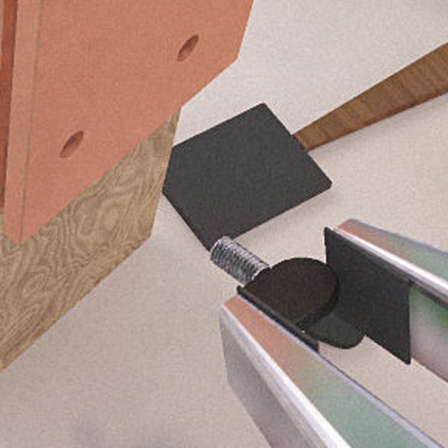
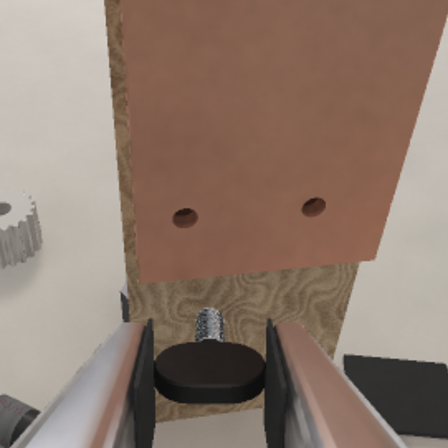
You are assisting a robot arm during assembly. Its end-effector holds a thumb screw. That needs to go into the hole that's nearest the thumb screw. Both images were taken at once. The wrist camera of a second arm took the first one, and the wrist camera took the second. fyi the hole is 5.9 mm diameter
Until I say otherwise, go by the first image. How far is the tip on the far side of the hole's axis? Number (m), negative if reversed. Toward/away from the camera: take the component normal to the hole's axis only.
-0.0031
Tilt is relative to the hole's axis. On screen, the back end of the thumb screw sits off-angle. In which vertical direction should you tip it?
Down
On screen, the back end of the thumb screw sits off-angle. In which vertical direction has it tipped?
Up
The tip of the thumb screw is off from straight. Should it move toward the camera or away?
toward
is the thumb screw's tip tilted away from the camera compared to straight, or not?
yes
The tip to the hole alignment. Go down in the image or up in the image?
down
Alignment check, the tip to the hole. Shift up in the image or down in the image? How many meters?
0.0017 m down
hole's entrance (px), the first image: (72, 144)
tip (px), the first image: (220, 249)
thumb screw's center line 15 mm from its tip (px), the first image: (284, 295)
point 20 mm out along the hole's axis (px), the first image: (160, 215)
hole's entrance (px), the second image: (185, 218)
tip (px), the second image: (209, 319)
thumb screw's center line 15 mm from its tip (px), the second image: (209, 368)
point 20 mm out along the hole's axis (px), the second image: (199, 283)
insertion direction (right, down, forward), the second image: [-0.17, -0.60, 0.79]
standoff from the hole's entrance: 0.0322 m
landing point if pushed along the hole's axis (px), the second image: (185, 206)
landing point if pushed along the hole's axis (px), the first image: (73, 132)
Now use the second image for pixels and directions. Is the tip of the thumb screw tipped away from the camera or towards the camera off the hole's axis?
away
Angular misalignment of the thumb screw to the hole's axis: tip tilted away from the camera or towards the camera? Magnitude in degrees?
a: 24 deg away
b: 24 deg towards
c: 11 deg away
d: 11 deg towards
a
